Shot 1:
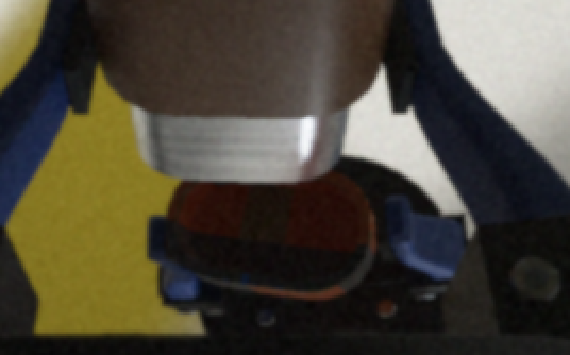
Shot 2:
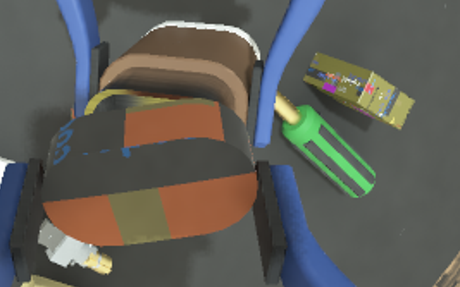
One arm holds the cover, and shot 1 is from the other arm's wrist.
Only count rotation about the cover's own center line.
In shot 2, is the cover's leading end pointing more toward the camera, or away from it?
away
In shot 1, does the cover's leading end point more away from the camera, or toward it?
toward
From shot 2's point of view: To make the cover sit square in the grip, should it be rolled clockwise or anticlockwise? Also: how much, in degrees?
11.8° clockwise
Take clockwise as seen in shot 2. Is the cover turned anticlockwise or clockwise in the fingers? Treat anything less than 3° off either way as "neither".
anticlockwise
